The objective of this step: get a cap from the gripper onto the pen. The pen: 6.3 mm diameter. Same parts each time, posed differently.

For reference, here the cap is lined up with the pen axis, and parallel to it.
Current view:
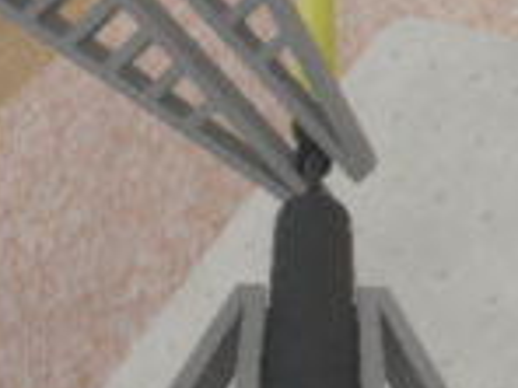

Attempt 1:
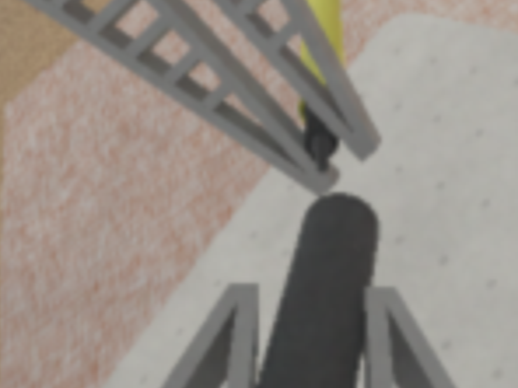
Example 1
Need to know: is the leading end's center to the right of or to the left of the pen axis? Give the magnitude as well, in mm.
right, 3 mm

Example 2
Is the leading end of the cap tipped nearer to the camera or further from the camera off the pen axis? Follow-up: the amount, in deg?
0°

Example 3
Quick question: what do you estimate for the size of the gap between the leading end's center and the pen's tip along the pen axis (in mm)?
23 mm

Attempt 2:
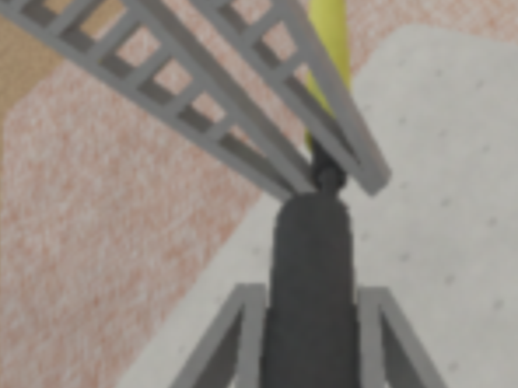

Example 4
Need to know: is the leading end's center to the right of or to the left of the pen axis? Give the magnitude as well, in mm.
left, 3 mm

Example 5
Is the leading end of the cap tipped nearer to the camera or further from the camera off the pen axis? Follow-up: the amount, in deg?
0°

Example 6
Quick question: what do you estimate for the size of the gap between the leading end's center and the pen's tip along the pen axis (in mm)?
14 mm

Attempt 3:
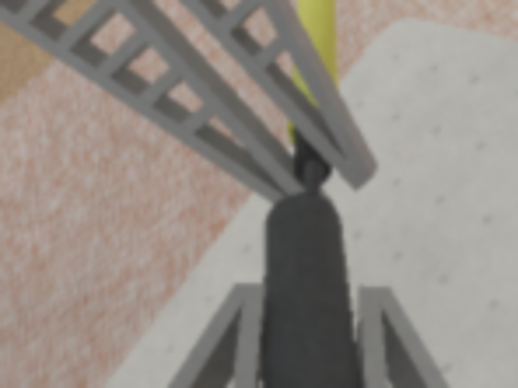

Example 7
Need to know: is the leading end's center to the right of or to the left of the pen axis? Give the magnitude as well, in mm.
left, 1 mm

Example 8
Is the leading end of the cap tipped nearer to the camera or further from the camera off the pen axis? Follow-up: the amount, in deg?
0°

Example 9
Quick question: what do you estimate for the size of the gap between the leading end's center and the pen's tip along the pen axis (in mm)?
8 mm
